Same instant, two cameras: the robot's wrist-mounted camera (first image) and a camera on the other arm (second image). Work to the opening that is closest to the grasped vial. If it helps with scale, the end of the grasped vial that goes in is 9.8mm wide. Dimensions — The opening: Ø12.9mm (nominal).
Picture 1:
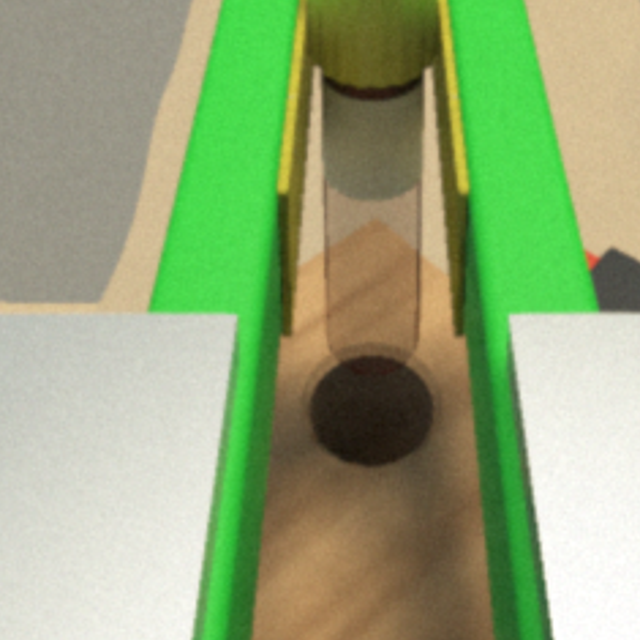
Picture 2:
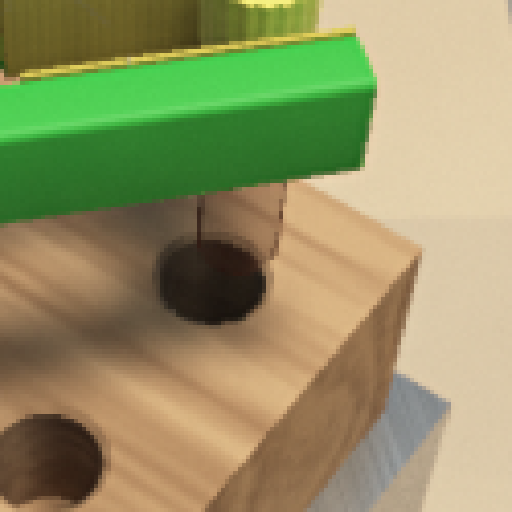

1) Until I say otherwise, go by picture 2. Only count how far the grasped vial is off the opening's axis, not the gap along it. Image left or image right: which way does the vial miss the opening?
Image right
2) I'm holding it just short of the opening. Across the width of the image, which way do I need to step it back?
To the left.
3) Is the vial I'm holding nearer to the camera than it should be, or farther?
It's farther than it should be.
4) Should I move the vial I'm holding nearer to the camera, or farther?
I should move it nearer.
